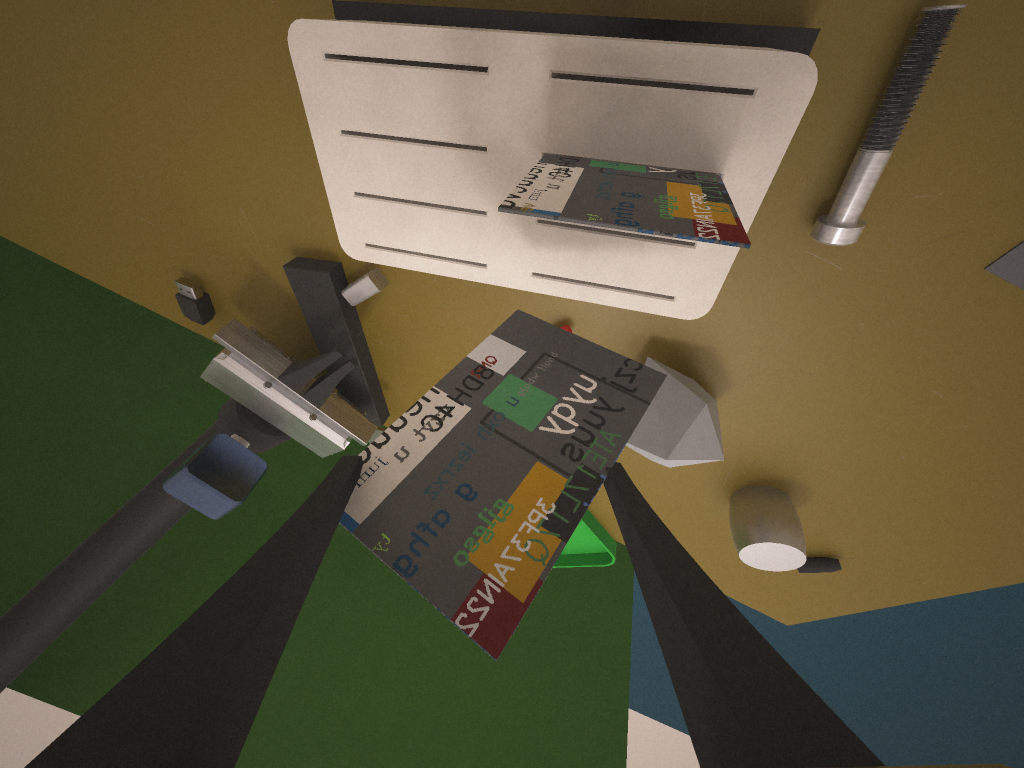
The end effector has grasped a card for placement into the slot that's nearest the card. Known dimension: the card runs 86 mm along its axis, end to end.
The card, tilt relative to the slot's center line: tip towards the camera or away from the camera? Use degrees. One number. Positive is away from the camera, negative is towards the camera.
-7
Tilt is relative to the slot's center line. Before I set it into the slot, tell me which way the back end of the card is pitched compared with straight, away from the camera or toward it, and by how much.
Away from the camera by 7°
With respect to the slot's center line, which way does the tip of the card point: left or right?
right
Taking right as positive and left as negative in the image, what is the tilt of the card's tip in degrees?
20°
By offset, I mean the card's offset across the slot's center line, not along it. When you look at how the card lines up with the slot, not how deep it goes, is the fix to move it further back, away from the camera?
No
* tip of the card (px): (586, 340)
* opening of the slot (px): (600, 286)
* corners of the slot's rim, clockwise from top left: (534, 273), (671, 296), (670, 299), (534, 276)
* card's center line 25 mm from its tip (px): (546, 388)
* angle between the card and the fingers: 44 deg
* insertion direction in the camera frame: [0.27, -0.66, 0.70]
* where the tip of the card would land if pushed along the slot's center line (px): (597, 290)
